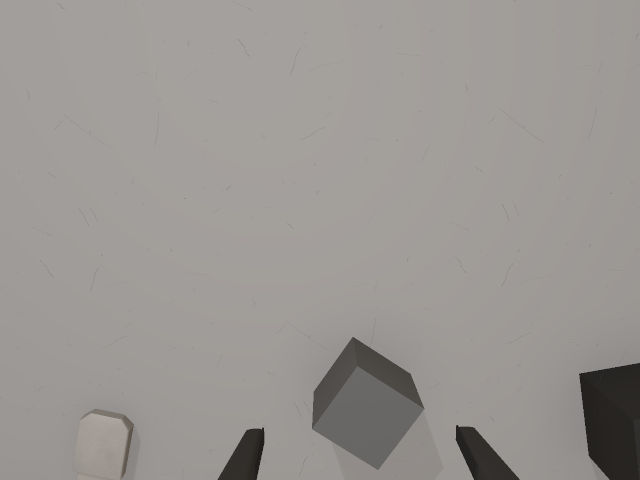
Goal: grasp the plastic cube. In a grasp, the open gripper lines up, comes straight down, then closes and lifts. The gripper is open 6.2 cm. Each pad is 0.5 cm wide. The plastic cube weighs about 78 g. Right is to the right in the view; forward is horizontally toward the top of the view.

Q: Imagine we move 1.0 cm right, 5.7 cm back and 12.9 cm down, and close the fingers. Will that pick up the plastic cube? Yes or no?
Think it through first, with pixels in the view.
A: Open fingertips: (309, 403) and (412, 401)
Their height above the table: 1.9 cm
Way in: clear.
The fingers overlap it by 2.5 cm from their tips.
Width at the pads: 5.6 cm
Once gripped, the pads press on it about 15° from head-on.
Weight: about 78 g
Center of mass: (364, 399), 0.5 cm horizontally from the middle of where it's gripped
The pads can hold that.
Answer: Yes
